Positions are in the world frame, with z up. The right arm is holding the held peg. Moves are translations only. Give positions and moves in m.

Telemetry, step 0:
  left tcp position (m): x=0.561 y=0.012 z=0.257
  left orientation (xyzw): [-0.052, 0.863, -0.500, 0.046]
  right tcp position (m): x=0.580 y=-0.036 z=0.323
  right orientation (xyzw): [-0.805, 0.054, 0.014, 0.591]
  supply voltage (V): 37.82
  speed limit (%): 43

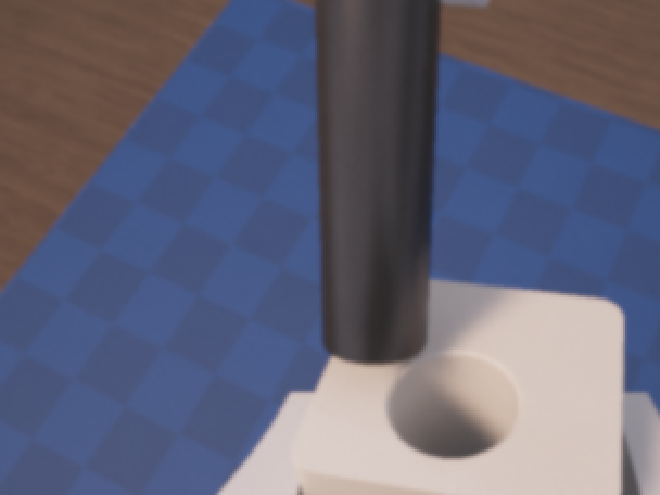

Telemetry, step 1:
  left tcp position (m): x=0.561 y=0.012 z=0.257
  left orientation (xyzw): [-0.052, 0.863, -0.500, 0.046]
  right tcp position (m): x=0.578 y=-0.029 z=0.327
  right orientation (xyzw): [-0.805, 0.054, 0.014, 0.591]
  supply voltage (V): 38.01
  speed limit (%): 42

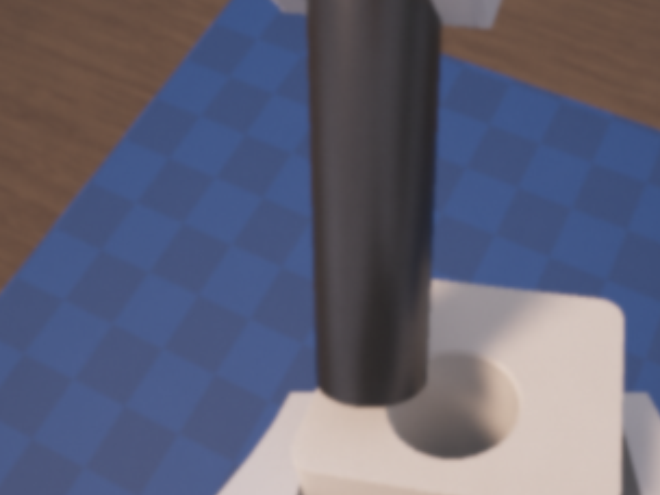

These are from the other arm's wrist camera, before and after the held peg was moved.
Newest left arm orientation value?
[-0.052, 0.863, -0.500, 0.046]
